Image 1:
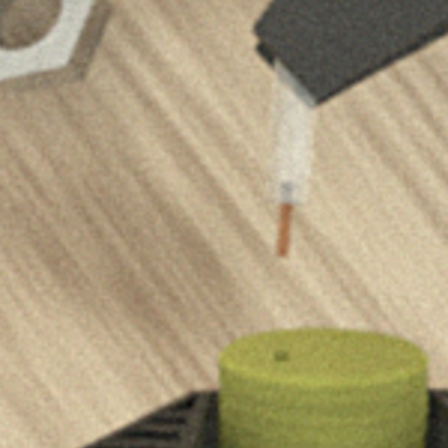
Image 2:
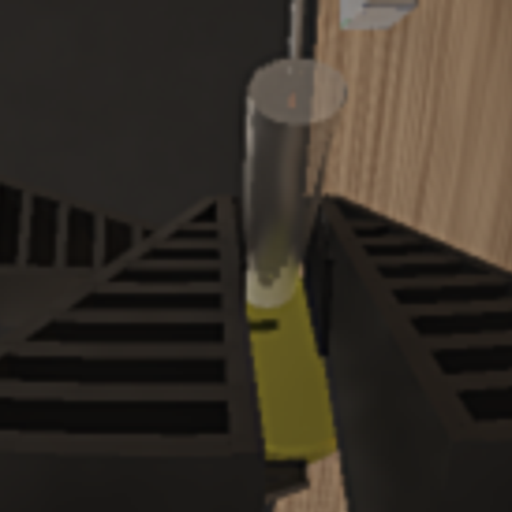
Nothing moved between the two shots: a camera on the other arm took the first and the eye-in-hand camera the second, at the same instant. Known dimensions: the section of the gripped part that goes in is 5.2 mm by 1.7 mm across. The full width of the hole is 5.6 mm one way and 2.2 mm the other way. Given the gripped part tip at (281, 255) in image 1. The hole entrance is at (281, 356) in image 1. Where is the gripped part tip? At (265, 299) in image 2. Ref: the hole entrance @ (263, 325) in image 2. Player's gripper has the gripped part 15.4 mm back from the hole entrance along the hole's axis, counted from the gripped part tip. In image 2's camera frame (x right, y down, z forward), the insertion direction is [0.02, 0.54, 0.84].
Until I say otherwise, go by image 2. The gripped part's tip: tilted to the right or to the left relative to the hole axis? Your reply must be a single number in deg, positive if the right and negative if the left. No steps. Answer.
-1
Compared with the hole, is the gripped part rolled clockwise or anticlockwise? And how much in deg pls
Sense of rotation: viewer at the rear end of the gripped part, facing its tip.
Unclear from this view: probably between 23° clockwise and 8° anticlockwise. A closer look or another angle would help.
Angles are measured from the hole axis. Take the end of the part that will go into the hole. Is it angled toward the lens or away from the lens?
Away from the lens
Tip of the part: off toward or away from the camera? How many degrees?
Away, 4°
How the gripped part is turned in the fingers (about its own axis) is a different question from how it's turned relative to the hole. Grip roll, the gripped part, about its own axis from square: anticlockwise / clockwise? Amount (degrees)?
Unclear from this view: somewhere between 20° clockwise and 10° anticlockwise. I'd look again from closer, or from another side.
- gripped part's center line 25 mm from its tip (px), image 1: (295, 87)
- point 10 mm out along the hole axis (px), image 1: (281, 291)
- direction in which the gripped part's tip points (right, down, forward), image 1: [-0.08, 0.98, 0.17]
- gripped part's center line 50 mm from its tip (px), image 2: (282, 194)
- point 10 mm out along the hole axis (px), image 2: (264, 309)
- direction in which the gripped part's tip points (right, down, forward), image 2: [0.01, 0.47, 0.88]
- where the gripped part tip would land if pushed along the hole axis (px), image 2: (263, 325)
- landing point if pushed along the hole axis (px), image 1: (281, 356)
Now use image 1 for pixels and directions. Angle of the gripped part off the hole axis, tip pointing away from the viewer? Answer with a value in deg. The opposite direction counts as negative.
-1
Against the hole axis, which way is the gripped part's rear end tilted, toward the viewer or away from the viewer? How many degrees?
away, 1°
